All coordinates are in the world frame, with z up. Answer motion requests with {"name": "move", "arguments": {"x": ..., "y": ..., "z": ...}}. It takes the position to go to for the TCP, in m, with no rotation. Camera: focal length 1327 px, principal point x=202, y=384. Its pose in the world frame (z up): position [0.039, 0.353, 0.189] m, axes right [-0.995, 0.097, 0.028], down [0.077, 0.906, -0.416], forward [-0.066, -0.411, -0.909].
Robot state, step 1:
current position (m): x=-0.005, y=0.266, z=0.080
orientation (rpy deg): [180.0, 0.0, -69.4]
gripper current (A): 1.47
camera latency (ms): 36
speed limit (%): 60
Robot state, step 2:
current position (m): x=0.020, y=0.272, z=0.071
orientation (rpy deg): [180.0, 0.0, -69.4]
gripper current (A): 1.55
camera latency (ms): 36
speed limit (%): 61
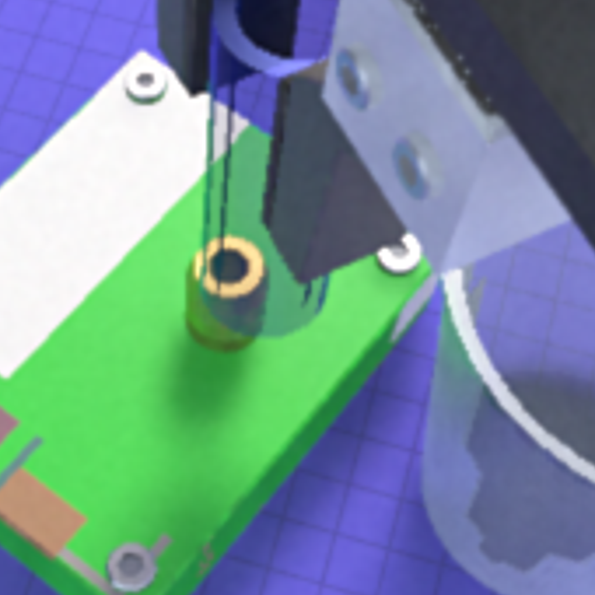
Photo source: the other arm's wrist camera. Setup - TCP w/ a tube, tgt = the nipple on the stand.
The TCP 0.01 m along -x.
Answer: {"name": "move", "arguments": {"x": 0.010, "y": 0.272, "z": 0.071}}
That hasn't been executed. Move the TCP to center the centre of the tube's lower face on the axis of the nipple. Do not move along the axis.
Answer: {"name": "move", "arguments": {"x": 0.023, "y": 0.264, "z": 0.071}}
